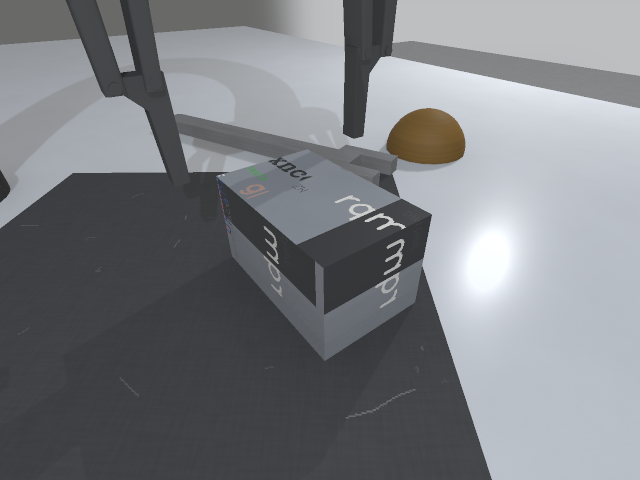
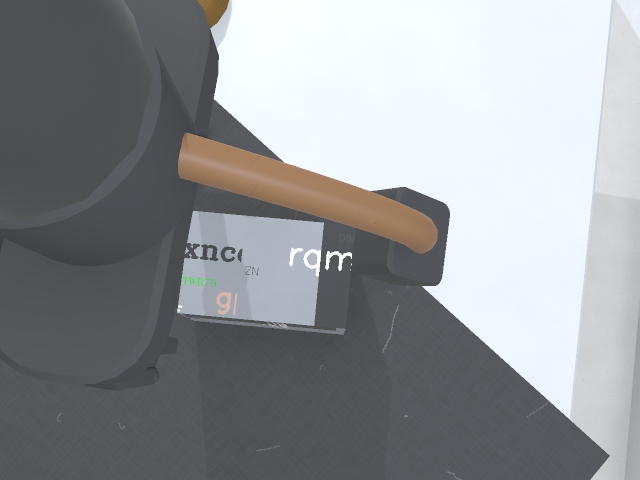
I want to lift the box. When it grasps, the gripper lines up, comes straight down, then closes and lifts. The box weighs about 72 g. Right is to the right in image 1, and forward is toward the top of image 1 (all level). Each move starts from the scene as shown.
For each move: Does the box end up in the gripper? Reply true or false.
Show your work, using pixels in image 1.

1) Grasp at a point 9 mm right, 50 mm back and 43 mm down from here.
Open fingertips: (196, 311) and (367, 238)
Their height above the table: 12 mm
Way in: clear.
The fingers overlap it by 41 mm from their tips.
Width at the pads: 58 mm
Once gripped, the pads press on it head-on.
Weight: about 72 g
Center of mass: (314, 238), 0 mm horizontally from the middle of where it's gripped
The pads can hold that.
Answer: true

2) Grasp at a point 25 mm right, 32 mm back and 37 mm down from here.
Open fingertips: (237, 275) and (390, 213)
Their height above the table: 18 mm
Way in: clear.
The fingers overlap it by 35 mm from their tips.
Width at the pads: 57 mm
Once gripped, the pads press on it head-on.
Weight: about 72 g
Center of mass: (314, 238), 6 mm horizontally from the middle of where it's gripped
The pads can hold that.
Answer: true

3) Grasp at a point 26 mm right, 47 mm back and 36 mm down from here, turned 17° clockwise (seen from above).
Open fingertips: (224, 275) and (412, 239)
Their height above the table: 19 mm
Way in: clear.
The fingers overlap it by 34 mm from their tips.
Width at the pads: 65 mm
Once gripped, the pads press on it about 20° from head-on.
Weight: about 72 g
Center of mass: (314, 238), 6 mm horizontally from the middle of where it's gripped
The pads can hold that.
Answer: true
